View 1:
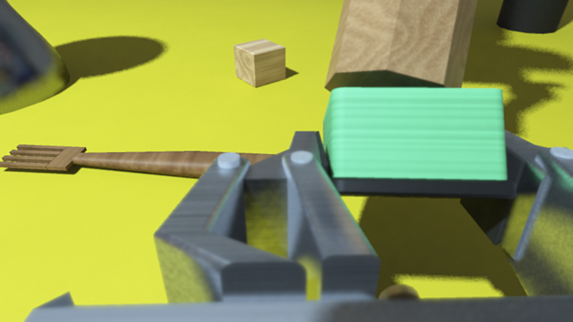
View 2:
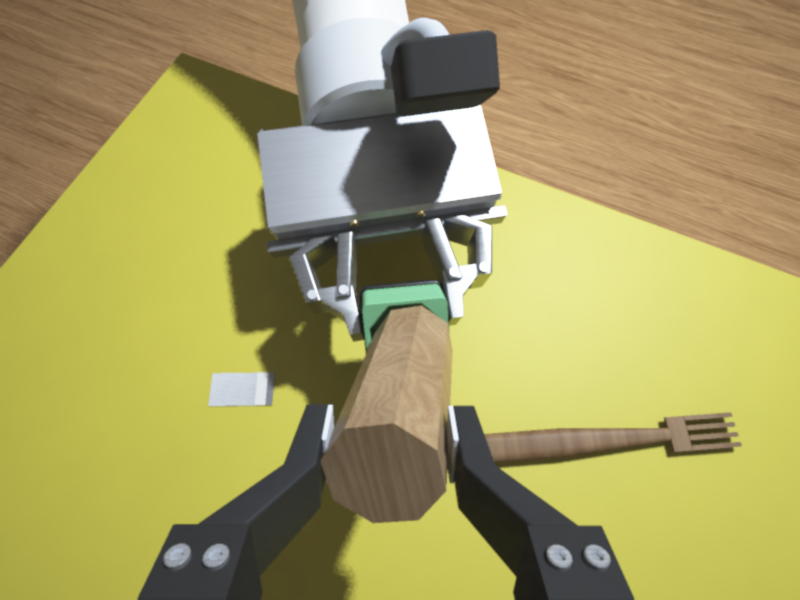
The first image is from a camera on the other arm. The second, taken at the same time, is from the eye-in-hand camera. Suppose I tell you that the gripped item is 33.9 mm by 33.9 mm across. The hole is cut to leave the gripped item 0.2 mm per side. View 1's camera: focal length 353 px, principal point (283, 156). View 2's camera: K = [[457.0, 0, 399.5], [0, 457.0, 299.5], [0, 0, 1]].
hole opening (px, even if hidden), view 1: (396, 109)
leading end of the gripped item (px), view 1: (387, 95)
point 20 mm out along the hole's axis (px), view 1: (395, 41)
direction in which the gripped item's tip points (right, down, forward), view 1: [-0.22, 0.97, -0.10]
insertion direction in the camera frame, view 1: [-0.02, 0.99, -0.12]
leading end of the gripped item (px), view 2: (413, 341)
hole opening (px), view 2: (407, 340)
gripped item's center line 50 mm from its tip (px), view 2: (399, 402)
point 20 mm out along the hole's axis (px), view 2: (411, 359)
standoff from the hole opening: 3.8 mm
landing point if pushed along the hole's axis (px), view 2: (412, 338)
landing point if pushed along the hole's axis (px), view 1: (387, 108)
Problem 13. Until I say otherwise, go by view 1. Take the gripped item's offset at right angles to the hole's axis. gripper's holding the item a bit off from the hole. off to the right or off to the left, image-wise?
to the left
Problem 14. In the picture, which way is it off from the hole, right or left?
left
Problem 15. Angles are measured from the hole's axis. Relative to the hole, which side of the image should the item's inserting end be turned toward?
Right
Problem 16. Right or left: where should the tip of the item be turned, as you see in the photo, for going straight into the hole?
right
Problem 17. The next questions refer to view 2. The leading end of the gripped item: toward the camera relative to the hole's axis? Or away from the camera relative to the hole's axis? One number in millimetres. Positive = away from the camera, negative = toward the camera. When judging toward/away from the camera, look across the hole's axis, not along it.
-0.3
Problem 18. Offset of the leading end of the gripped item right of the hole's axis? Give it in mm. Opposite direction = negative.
2.6
